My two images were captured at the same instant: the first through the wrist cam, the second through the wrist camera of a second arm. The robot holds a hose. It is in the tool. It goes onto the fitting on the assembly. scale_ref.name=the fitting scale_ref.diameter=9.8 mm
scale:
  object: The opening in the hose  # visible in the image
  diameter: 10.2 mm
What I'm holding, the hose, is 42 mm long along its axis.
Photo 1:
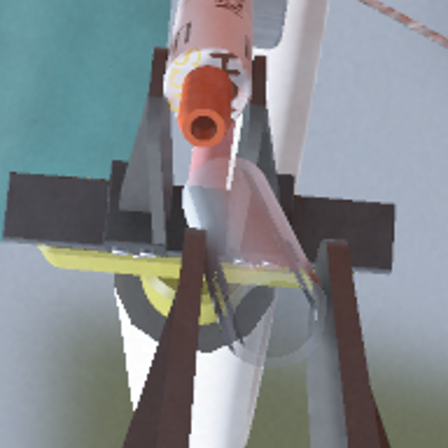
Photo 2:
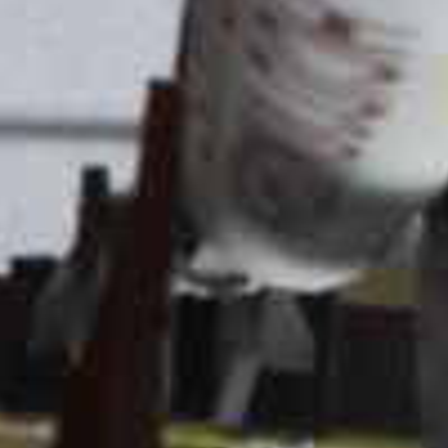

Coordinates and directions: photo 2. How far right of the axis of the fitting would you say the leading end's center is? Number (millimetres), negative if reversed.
-4.2
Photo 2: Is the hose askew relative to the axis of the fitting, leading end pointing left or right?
Right
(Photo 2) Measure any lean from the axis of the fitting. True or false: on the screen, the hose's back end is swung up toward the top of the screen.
True
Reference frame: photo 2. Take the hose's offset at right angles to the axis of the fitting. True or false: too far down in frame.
False
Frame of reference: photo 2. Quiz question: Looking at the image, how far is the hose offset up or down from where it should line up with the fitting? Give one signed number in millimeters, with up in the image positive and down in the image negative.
+4.0 mm
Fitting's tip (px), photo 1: (203, 128)
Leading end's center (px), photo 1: (225, 196)
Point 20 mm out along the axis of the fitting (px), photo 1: (198, 177)
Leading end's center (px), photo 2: (223, 223)
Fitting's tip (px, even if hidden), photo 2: (288, 210)
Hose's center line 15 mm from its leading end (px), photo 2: (198, 226)
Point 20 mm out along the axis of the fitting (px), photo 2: (276, 245)
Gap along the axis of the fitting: 33.5 mm
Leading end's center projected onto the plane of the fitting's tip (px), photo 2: (234, 161)
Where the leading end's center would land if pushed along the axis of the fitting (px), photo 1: (230, 111)
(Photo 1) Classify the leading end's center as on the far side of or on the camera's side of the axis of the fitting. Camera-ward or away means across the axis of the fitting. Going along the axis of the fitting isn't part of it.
Camera's side
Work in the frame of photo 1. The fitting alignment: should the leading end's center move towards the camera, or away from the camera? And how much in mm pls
3.6 mm away
